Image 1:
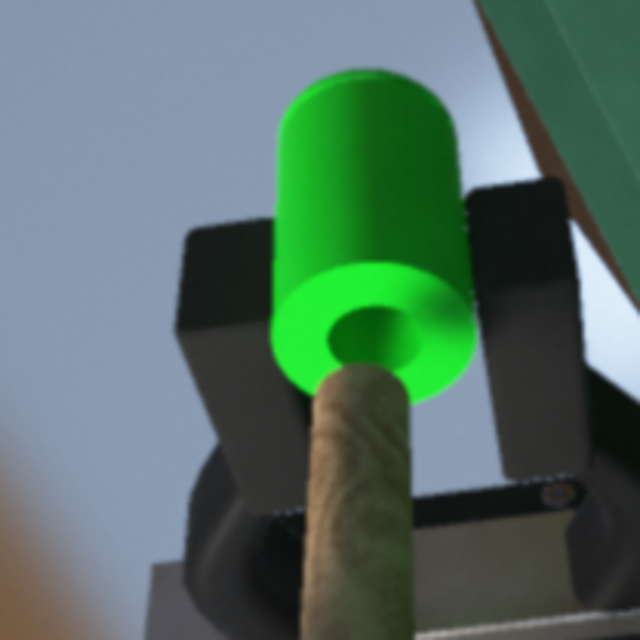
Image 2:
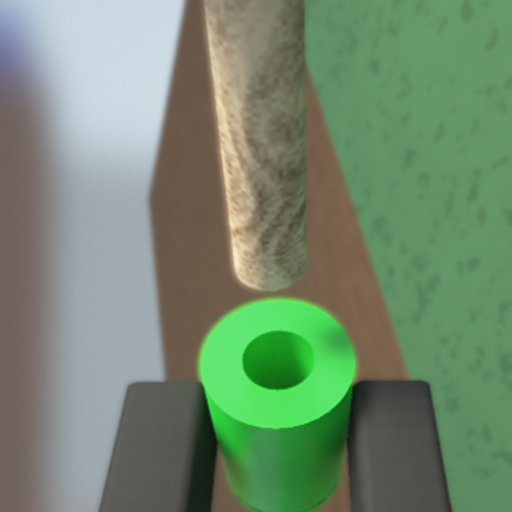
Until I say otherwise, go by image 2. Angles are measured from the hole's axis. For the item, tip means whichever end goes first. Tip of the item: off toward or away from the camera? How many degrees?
Toward, 7°

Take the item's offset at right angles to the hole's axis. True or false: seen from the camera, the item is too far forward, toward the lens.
False

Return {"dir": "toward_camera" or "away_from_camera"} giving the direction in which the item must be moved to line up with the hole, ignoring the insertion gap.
{"dir": "toward_camera"}
